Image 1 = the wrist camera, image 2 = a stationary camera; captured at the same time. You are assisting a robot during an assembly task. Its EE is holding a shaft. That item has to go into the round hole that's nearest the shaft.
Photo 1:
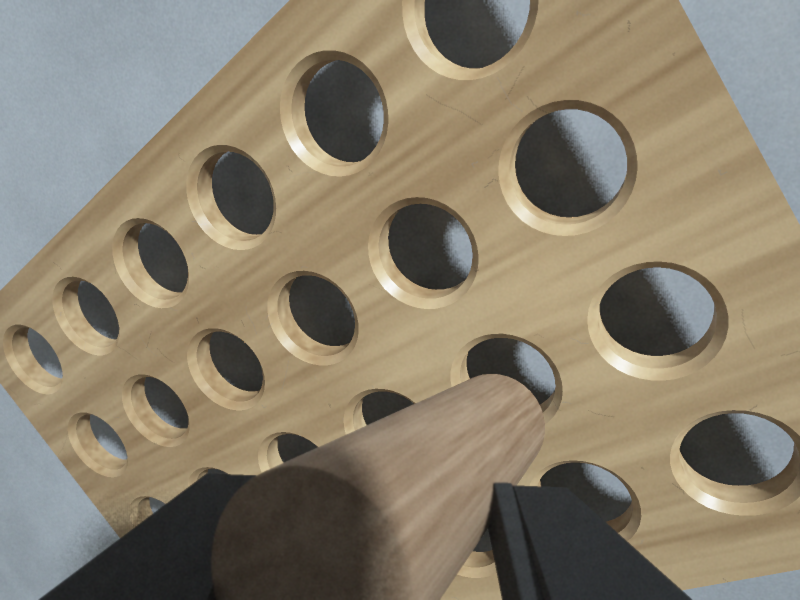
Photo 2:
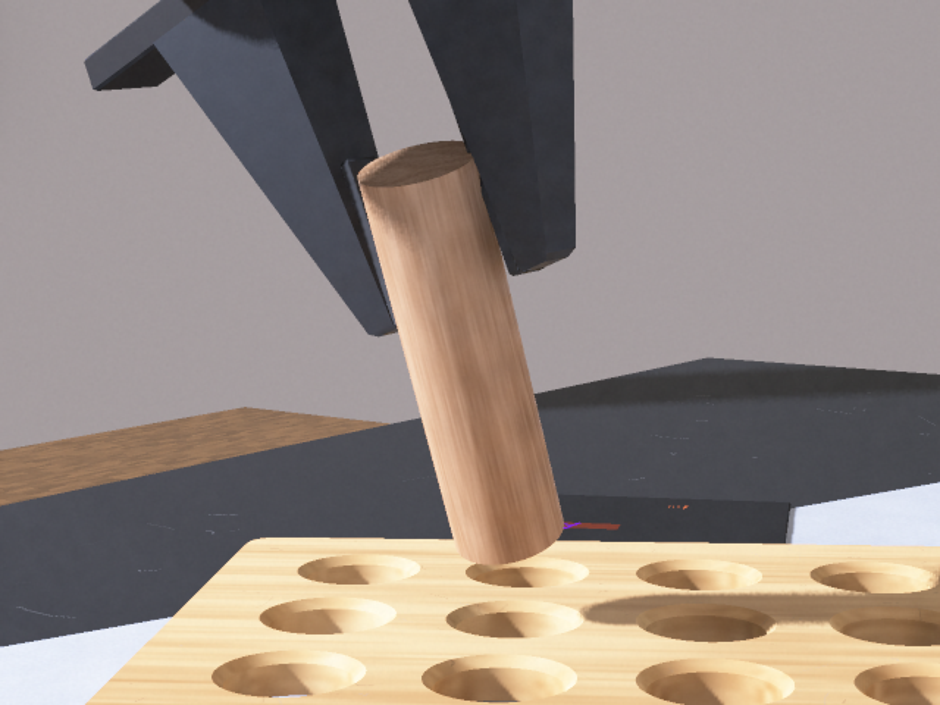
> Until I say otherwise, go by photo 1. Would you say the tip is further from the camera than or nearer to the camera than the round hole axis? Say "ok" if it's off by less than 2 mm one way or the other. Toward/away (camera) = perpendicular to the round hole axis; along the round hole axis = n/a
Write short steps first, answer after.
Photo 1: tip at [493, 424], round hole at [504, 385]
Photo 2: tip at [509, 533], round hole at [514, 618]
Let g be the gap along the axis, d the offset away from photo 1's camera, and s the offset to the right in photo 1
s ≈ 0.9 mm
In photo 1 it looks 6.9 mm out along the axis: 0.53 g + 0.85 d - 0.01 s = 6.9
In photo 2 it looks 13.0 mm out along the axis: 0.96 g + 0.16 d + 0.22 s = 13.0
Solving: g = 13.4 mm, d = -0.2 mm
So: ok

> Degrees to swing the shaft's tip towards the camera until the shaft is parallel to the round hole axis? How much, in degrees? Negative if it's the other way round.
20

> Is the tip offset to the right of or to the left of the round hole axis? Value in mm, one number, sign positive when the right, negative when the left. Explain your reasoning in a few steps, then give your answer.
Tip at [493, 424], round hole at [504, 385]
Gap along the axis ≈ 13.3 mm
Pushed straight in, it lands at [509, 385]
Its miss has a component of 4.9 px to the right
Scale that way ≈ 5.39 px/mm
Offset = 4.9 / 5.39 = 0.9 mm
So: 0.9

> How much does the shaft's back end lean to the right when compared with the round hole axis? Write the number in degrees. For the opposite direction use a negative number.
-8
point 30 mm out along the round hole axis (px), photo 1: [461, 485]
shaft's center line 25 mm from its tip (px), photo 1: [450, 460]
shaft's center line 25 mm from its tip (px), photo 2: [474, 392]
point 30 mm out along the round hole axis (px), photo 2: [513, 427]
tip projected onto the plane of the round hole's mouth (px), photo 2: [510, 617]
